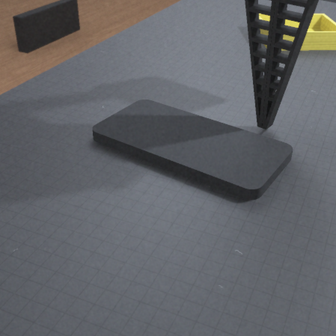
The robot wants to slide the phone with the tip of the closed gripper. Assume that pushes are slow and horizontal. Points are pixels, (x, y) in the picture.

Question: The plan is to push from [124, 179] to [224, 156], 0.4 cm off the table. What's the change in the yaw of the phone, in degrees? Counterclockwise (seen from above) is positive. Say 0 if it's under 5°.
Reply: 27
